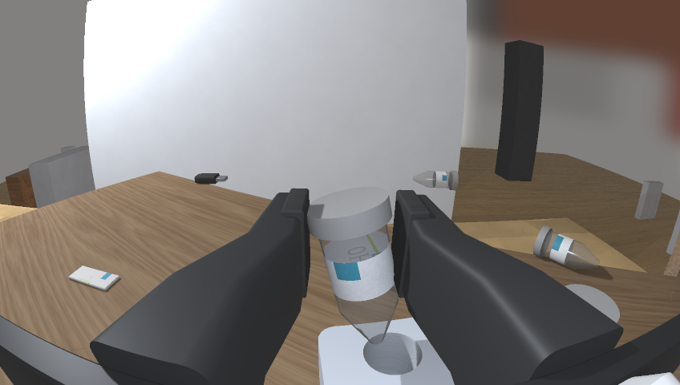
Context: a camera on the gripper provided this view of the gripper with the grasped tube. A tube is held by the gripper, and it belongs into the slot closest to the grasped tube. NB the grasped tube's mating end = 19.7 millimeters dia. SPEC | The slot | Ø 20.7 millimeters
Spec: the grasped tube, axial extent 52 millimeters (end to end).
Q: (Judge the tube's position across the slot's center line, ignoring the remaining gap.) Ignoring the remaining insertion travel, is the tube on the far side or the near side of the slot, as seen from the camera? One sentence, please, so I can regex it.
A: It is on the far side.
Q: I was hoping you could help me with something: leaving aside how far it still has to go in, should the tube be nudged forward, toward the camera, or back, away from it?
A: forward
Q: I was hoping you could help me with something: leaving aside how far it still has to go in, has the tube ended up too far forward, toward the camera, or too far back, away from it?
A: back
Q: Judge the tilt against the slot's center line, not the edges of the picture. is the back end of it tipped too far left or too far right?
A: left
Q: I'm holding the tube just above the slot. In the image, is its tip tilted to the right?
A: Yes
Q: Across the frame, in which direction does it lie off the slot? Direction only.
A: left
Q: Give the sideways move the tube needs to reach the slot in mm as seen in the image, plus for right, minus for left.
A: +6.4 mm
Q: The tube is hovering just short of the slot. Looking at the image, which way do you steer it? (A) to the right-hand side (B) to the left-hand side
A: A
